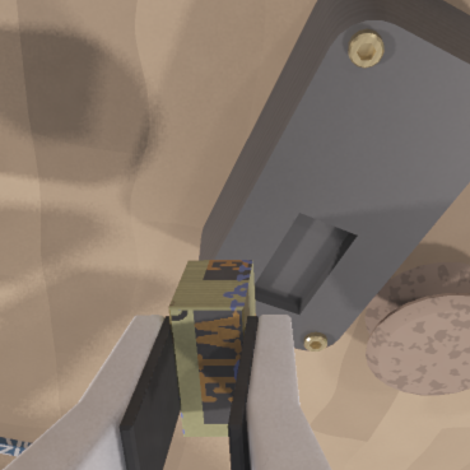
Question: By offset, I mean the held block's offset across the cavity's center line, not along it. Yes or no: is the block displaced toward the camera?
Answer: Yes
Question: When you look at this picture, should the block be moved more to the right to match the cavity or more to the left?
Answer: right
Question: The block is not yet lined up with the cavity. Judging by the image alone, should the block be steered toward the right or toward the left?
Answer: Toward the right
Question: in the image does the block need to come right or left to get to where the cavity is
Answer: right
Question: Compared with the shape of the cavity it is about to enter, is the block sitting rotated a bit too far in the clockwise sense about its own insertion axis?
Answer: No
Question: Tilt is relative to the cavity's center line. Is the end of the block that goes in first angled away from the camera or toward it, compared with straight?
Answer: away
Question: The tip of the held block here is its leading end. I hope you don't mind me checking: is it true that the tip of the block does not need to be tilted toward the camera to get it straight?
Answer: No
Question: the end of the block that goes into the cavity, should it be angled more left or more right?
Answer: left
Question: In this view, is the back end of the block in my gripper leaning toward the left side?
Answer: Yes
